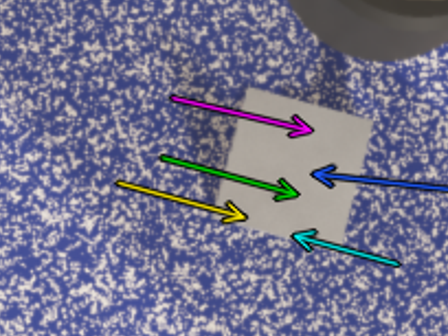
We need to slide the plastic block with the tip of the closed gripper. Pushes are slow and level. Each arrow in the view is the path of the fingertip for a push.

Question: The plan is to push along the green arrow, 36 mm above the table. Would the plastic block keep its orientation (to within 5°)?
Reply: No.

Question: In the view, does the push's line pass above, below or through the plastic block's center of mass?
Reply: Below it

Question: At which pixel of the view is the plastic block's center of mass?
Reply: [288, 171]
